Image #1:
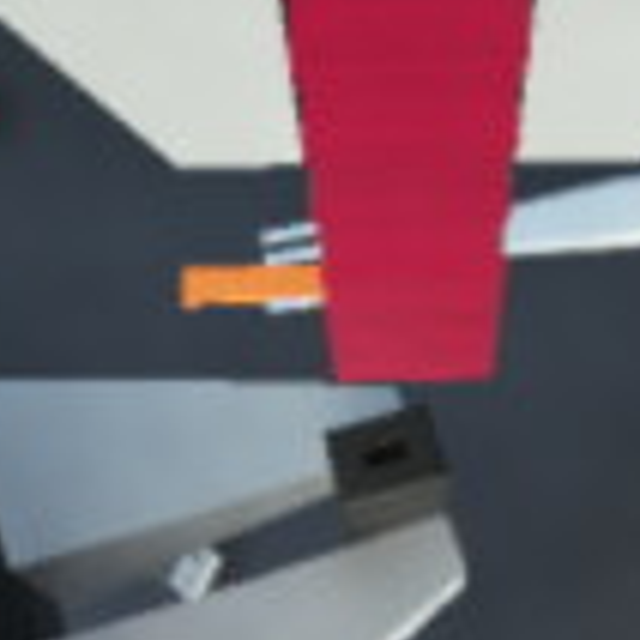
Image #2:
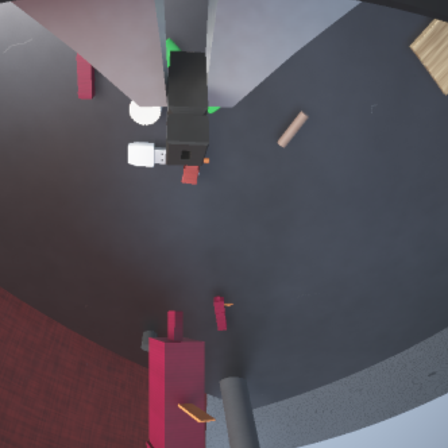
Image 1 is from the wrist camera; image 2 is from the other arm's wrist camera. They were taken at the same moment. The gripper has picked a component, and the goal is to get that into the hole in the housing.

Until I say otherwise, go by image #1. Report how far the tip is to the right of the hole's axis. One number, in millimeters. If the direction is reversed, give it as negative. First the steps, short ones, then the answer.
Tip at [412, 359], hole at [385, 453]
Gap along the axis ≈ 29.0 mm
Pushed straight in, it lands at [414, 463]
Its miss has a component of 28.4 px to the right
Scale that way ≈ 10.78 px/mm
Offset = 28.4 / 10.78 = 2.6 mm
Final answer: 2.6

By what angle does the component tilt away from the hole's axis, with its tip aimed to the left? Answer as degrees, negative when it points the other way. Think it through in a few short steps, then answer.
Tip at [412, 359]
30 mm back along its center line: [410, 184]
If it were straight, that would be at [410, 184]
The difference has a component of 0.0 px to the left
At about 17.59 px/mm, that's 0.0 / 17.59 = 0.0 mm
Its tail end leans asin(0.0 / 30) = 0° that way
Final answer: 0

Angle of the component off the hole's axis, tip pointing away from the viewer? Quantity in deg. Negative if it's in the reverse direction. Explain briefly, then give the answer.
If it were straight, the component would be seen about 19° from end-on
It's seen about 19° from end-on
Its tail end leans 19 - 19 = 0°
Final answer: 0

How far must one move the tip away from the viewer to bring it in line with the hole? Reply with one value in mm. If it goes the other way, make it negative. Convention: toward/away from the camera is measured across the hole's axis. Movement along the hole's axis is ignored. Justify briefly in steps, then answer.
Image #1: tip at [412, 359], hole at [385, 453]
Image #2: tip at [175, 311], hole at [186, 155]
Let g be the gap along the axis, d the offset away from image #1's camera, and s the offset to the right in image #1
s ≈ 2.6 mm
In image #1 it looks 6.9 mm out along the axis: 0.28 g + 0.96 d - 0.03 s = 6.9
In image #2 it looks 27.1 mm out along the axis: 0.9 g + 0.13 d + 0.41 s = 27.1
Solving: g = 29.1 mm, d = -1.2 mm
Final answer: 1.2
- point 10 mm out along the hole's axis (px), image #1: [382, 422]
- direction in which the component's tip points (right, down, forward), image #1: [-0.01, 0.21, 0.98]
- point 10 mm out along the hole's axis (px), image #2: [185, 205]
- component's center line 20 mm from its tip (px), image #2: [175, 418]
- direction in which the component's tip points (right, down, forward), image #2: [0.00, -0.94, 0.33]
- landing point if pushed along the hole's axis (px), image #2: [176, 160]

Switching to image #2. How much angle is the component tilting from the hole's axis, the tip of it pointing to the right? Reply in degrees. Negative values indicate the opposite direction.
0

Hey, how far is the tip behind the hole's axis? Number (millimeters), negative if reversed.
2.2
